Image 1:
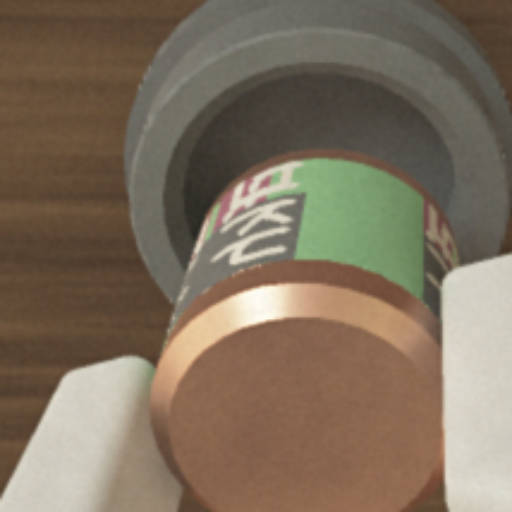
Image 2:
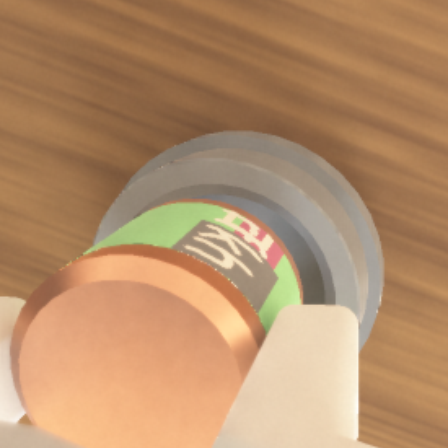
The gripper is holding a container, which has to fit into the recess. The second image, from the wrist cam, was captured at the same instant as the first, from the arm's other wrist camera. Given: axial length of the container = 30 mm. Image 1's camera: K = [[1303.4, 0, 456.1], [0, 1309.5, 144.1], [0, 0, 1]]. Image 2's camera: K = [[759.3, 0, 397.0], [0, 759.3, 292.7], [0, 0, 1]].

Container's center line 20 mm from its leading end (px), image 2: (162, 347)
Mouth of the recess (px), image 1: (321, 208)
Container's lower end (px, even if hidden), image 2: (208, 290)
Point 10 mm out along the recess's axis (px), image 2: (200, 321)
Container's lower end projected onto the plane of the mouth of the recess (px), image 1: (330, 231)

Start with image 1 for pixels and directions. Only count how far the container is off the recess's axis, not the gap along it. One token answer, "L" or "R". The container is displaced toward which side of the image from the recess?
R

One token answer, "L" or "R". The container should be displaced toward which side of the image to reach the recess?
L
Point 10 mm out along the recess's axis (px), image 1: (319, 253)
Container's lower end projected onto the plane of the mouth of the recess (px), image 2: (220, 278)

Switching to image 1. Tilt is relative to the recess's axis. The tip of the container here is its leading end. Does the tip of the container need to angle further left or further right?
Further left

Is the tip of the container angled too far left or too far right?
Too far right
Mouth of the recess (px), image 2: (222, 297)
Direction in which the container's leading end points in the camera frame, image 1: [-0.02, -0.43, 0.90]

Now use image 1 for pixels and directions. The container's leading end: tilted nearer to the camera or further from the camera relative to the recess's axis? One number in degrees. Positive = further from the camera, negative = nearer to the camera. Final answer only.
-0.7

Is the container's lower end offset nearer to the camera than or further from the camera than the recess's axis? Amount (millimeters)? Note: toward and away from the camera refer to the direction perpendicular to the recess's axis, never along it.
2.8 mm further

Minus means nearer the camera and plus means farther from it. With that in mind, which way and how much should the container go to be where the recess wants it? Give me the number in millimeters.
-2.8 mm
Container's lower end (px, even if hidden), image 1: (330, 256)
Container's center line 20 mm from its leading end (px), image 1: (315, 364)

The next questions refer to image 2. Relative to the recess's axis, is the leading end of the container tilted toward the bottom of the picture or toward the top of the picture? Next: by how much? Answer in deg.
0.4° up
